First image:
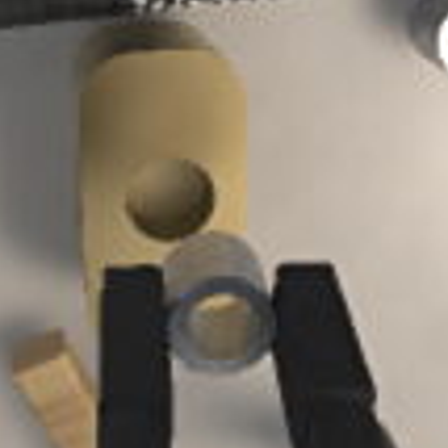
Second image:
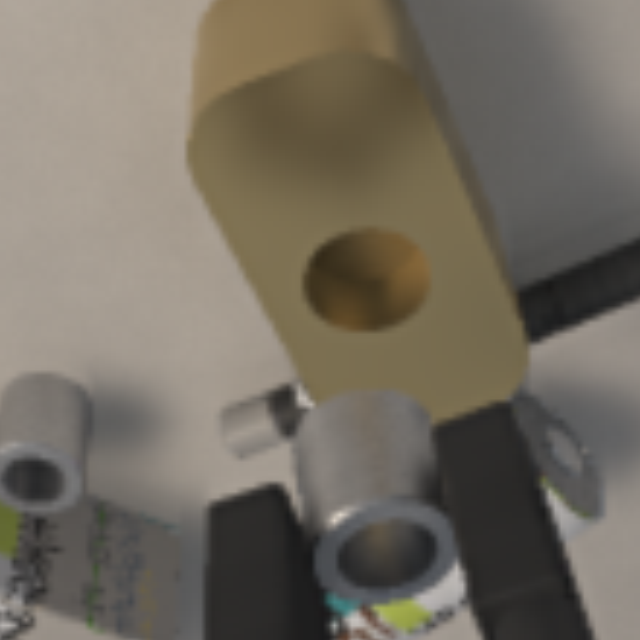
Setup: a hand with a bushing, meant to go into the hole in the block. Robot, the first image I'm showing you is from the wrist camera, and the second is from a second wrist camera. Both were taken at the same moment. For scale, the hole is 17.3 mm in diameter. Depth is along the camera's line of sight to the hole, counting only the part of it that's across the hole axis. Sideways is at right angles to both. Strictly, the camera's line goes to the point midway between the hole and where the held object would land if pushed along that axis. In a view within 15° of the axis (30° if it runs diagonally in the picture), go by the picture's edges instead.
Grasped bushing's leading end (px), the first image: (210, 278)
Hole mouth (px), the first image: (170, 200)
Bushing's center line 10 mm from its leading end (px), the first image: (216, 305)
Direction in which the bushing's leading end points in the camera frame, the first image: [0.00, -0.19, 0.98]
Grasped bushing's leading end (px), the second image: (364, 444)
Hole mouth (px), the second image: (367, 281)
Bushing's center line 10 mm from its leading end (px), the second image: (376, 504)
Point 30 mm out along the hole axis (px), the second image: (384, 434)
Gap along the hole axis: 32.4 mm
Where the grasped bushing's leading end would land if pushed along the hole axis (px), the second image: (348, 277)
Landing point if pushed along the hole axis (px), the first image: (181, 207)
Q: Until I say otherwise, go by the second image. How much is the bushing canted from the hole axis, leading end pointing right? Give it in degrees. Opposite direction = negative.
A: -4
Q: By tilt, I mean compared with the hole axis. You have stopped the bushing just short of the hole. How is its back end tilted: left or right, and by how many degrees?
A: Right, 4°
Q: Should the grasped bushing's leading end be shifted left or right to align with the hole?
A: Right
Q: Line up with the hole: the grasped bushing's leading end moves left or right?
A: Right
